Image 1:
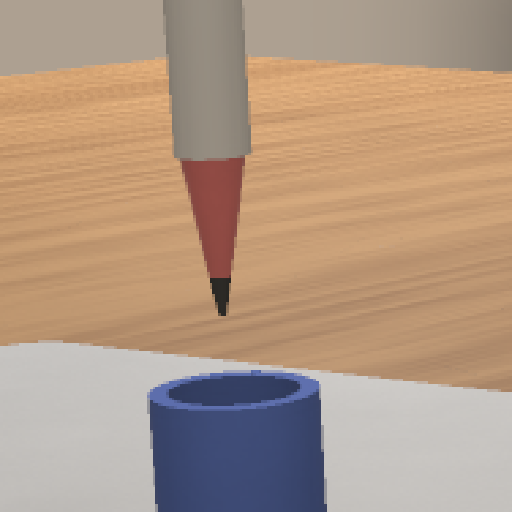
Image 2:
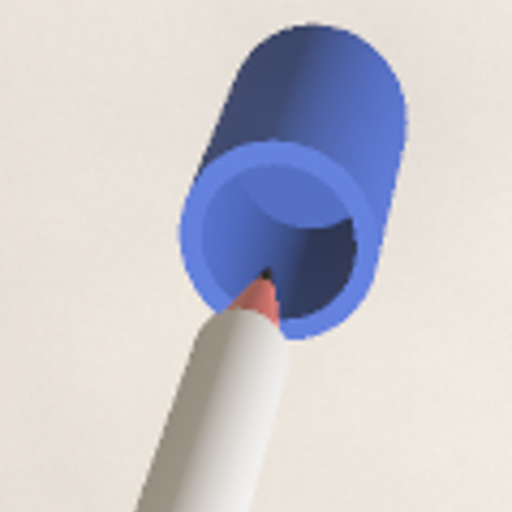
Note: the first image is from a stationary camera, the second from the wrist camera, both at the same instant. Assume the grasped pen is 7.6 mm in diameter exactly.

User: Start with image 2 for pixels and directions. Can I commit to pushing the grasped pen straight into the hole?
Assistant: Yes. It's lined up and straight, so guide it straight in.
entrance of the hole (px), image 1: [234, 389]
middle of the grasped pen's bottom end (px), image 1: [222, 315]
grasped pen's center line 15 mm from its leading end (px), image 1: [213, 164]
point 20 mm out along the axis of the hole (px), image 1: [221, 190]
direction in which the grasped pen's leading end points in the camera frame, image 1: [0.04, 0.94, 0.33]
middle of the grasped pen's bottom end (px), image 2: [267, 272]
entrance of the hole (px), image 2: [278, 243]
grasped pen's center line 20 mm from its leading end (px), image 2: [234, 378]
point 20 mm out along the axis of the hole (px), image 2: [247, 343]
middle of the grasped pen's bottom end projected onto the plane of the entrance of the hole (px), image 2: [279, 236]
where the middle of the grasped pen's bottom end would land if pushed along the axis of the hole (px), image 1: [227, 390]
